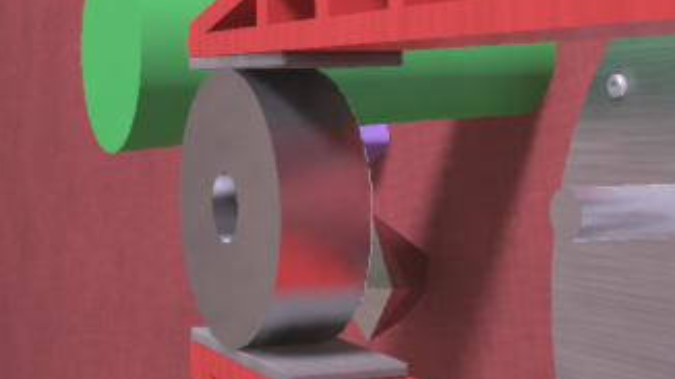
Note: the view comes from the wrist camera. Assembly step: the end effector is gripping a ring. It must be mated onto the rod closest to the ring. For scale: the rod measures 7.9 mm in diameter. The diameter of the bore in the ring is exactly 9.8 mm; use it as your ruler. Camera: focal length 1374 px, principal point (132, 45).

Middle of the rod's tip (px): (565, 214)
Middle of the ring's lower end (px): (310, 203)
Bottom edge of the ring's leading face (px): (318, 342)
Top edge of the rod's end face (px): (563, 188)
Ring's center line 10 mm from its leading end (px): (245, 206)
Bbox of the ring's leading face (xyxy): [258, 68, 374, 342]
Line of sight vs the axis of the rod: 55 degrees
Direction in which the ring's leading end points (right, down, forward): [0.95, 0.00, 0.30]
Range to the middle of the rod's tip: 21.6 cm
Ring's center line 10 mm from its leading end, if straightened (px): (245, 206)
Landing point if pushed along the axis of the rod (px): (554, 194)

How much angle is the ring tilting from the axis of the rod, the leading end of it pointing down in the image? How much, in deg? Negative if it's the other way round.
0

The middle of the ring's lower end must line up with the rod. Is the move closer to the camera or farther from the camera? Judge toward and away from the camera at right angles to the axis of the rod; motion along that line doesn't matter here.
Closer

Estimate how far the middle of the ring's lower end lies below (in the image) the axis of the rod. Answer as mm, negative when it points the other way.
-3.1

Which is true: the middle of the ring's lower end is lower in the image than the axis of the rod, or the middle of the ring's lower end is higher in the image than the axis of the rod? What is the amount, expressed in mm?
Higher, 3.1 mm
